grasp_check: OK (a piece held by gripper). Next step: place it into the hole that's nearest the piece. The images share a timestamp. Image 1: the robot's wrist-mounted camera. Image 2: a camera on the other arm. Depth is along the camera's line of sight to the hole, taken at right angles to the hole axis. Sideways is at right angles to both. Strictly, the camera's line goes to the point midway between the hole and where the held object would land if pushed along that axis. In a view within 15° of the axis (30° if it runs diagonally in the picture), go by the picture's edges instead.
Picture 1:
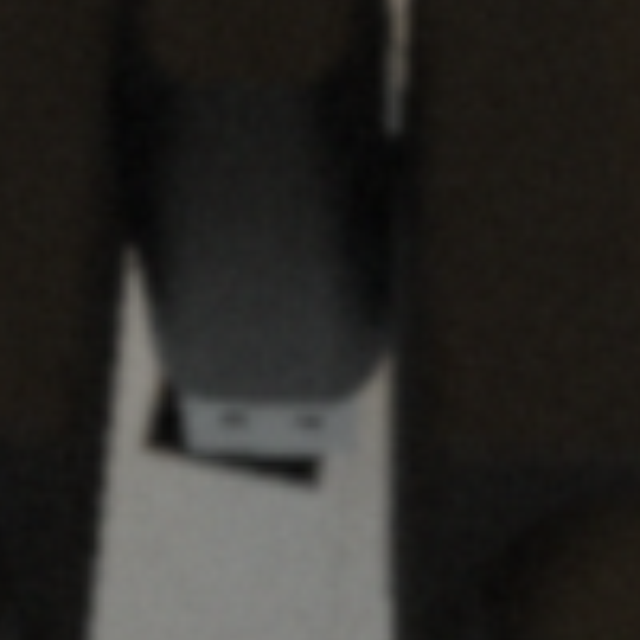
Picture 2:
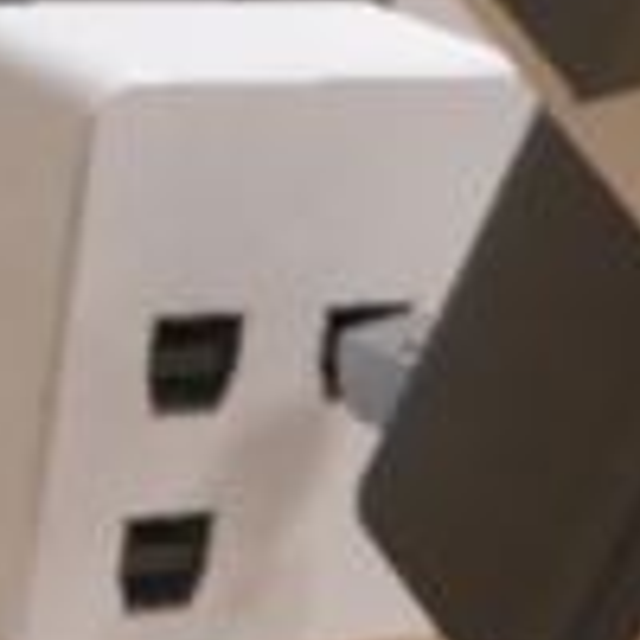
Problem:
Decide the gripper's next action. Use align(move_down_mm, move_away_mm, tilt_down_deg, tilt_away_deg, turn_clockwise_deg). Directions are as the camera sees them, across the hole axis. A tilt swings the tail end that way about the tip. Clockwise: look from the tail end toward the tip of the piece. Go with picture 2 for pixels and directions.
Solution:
align(-0.3, 1.6, 1, -2, 10)
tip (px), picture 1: [277, 378]
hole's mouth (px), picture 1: [247, 387]
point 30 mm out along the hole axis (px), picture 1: [248, 173]
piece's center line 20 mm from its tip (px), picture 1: [266, 236]
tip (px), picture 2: [377, 364]
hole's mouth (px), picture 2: [362, 352]
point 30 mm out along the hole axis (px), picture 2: [621, 477]
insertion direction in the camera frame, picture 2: [-0.55, -0.26, 0.80]
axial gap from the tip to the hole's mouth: 3.7 mm
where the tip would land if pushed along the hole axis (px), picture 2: [347, 349]
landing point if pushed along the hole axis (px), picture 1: [276, 400]
